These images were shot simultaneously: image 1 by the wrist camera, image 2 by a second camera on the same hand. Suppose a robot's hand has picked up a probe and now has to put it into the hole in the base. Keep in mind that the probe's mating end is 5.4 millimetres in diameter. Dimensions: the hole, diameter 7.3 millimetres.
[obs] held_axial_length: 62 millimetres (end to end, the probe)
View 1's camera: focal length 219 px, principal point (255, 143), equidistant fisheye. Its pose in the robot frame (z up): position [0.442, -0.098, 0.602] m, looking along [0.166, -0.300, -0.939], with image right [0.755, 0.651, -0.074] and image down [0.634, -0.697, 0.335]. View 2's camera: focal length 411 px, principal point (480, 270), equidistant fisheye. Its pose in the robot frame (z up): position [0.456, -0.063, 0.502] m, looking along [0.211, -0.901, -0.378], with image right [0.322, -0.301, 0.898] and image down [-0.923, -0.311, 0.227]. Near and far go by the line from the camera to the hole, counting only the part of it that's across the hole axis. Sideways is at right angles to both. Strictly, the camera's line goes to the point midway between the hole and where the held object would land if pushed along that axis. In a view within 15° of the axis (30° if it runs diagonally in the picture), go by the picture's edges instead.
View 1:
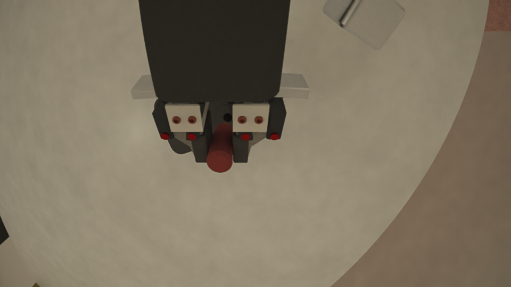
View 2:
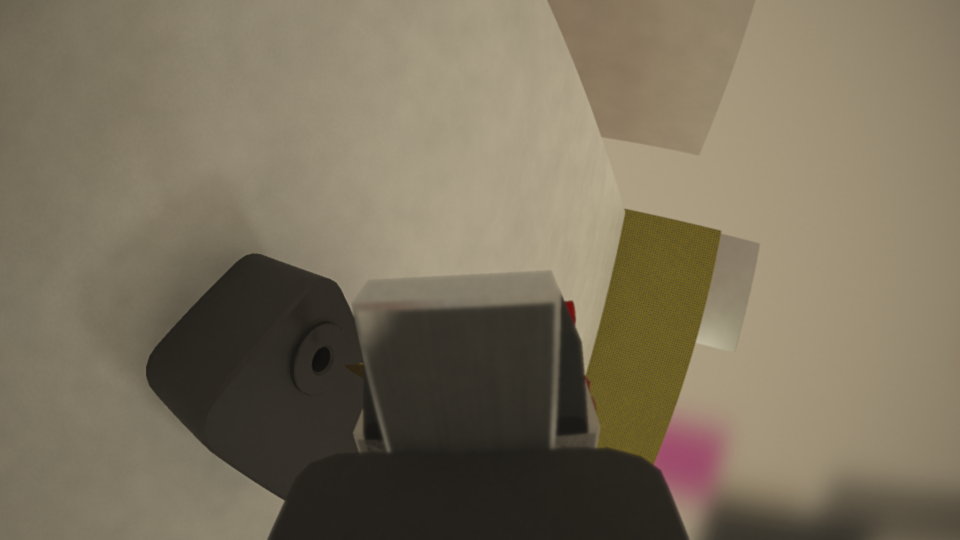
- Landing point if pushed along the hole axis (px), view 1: (227, 119)
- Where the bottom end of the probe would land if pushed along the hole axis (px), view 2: (327, 357)
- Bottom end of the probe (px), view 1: (226, 121)
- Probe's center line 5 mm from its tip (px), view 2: (361, 369)
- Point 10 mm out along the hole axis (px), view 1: (225, 120)
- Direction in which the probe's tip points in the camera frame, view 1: [-0.06, -0.45, 0.89]
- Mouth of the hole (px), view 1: (227, 117)
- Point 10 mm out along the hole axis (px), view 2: (350, 373)
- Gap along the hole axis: 7.2 mm
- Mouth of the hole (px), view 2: (323, 360)
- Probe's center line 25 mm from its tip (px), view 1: (223, 135)
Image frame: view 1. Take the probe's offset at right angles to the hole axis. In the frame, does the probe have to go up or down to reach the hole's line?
It has to go up in the frame.
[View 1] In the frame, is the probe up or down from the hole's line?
It's down from the line in the frame.
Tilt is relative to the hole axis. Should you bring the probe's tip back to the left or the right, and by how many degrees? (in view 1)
The right, 7.6°
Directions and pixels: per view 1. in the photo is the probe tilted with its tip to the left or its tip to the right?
left
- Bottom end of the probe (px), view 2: (346, 366)
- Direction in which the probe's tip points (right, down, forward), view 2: [-0.95, -0.06, 0.32]
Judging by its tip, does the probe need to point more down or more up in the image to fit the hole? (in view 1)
down
